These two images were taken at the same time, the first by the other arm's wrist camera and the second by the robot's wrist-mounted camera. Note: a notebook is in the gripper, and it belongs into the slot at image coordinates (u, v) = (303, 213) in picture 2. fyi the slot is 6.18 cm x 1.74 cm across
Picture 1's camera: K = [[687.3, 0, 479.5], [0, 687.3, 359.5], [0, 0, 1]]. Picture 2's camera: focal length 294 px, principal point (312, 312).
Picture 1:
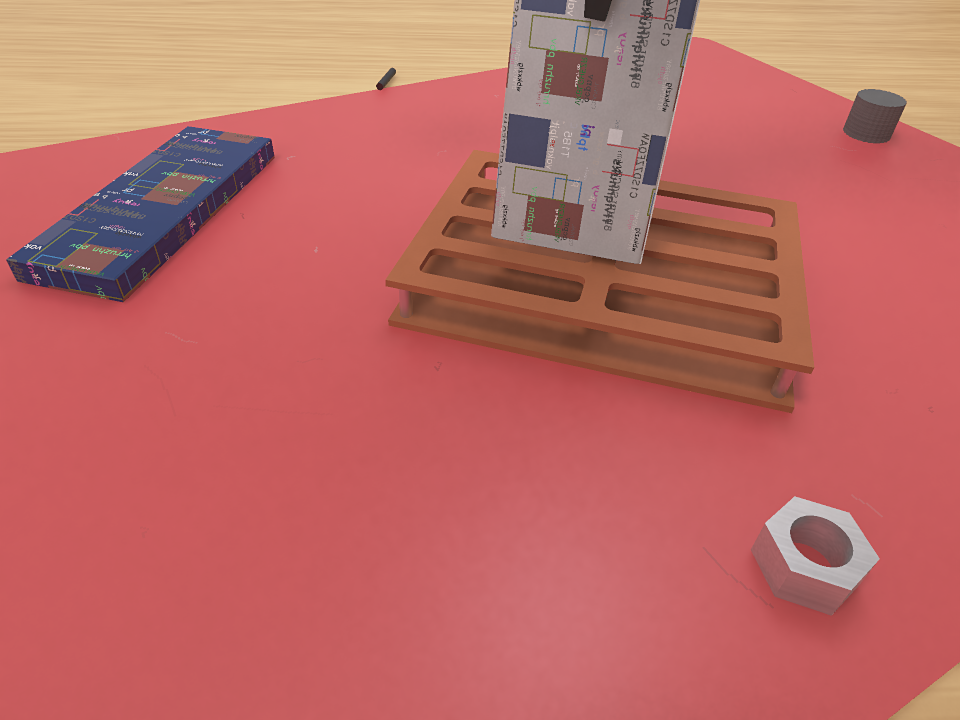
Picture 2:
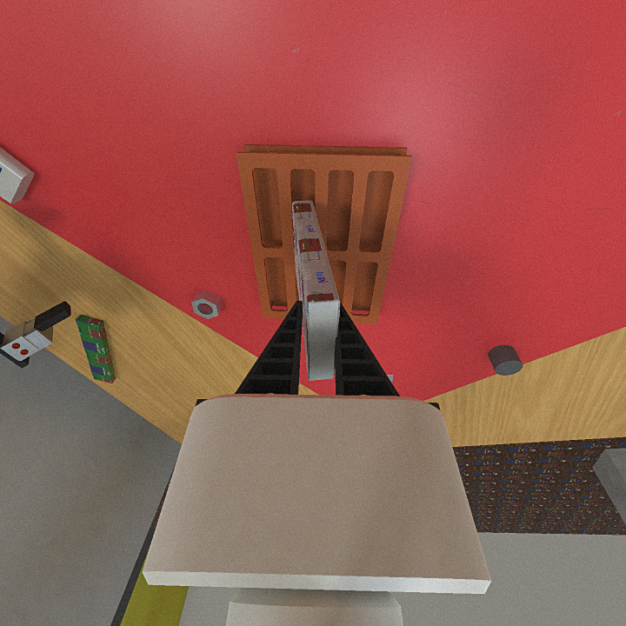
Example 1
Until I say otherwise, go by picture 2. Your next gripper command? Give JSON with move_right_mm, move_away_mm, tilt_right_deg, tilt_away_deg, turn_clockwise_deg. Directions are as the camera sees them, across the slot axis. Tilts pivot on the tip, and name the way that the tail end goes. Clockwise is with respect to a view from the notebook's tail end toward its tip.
{"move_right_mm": -4.2, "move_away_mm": -19.3, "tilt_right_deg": -11, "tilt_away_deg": 3, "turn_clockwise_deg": 0}
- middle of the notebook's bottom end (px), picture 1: (566, 244)
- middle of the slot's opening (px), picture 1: (518, 238)
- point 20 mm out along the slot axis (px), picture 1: (522, 193)
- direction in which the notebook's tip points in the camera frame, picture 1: [-0.08, 0.85, 0.52]
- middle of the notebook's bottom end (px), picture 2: (303, 238)
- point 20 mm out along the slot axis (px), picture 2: (300, 225)
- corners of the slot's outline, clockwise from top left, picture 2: (289, 168), (315, 169), (315, 250), (293, 249)
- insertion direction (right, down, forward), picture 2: [0.08, -0.68, 0.73]
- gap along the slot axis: 1.6 mm
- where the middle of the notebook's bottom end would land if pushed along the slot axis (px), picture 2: (303, 237)
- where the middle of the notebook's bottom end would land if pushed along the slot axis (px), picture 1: (566, 247)
